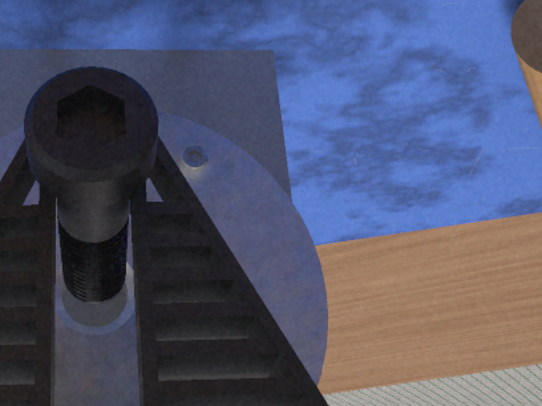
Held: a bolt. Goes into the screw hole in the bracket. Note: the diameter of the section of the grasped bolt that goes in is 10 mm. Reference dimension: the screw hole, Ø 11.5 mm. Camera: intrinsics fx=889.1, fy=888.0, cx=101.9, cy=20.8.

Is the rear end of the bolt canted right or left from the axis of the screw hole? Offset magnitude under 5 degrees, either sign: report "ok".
ok

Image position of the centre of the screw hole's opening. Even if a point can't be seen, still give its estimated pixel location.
(94, 290)

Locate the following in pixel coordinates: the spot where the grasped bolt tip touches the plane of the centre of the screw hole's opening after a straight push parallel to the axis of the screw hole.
(95, 309)

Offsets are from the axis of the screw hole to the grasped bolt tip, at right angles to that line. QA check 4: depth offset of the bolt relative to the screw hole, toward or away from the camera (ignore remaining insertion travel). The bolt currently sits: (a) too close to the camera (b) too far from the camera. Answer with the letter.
a

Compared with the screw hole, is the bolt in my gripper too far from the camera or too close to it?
It's too close to the camera.

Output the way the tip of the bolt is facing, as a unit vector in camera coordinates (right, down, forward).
[0.00, 0.61, 0.79]

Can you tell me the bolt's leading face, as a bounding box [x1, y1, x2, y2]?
[64, 246, 125, 305]

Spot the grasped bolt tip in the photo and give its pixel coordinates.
(94, 275)

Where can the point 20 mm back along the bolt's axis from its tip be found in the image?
(93, 219)

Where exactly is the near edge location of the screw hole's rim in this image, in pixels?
(95, 324)

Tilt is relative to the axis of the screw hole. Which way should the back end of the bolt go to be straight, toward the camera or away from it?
Toward the camera, by 2.0°.
